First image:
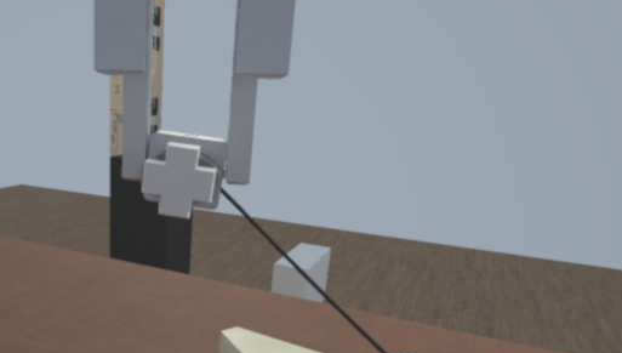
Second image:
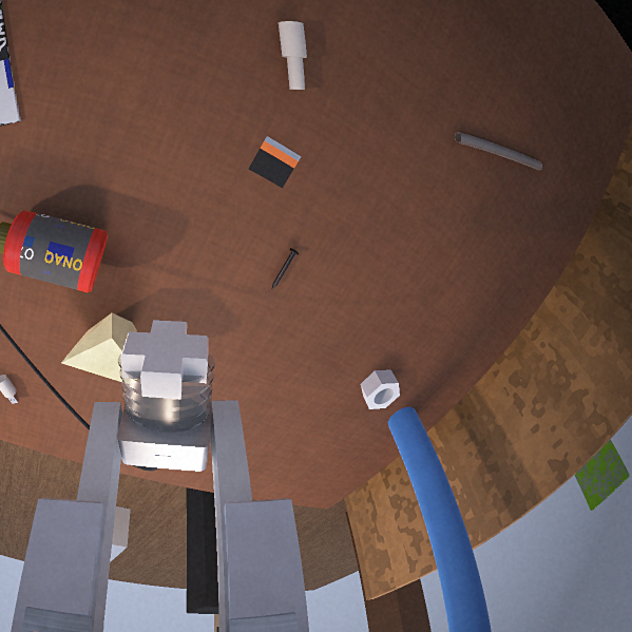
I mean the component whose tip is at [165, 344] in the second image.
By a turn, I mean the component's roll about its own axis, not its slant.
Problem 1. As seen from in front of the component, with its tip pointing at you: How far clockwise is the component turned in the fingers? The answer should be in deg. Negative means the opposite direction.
6

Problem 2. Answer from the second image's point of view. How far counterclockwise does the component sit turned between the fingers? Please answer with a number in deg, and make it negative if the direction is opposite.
-6
